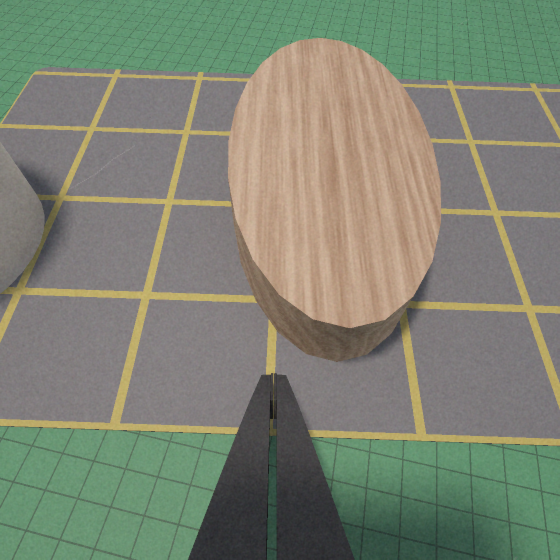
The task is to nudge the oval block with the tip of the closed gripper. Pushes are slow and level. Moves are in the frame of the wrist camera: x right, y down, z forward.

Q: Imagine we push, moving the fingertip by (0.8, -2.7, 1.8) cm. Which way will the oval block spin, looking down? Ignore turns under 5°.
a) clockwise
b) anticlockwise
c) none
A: c

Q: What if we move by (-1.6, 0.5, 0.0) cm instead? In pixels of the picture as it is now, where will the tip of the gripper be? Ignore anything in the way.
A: (223, 396)
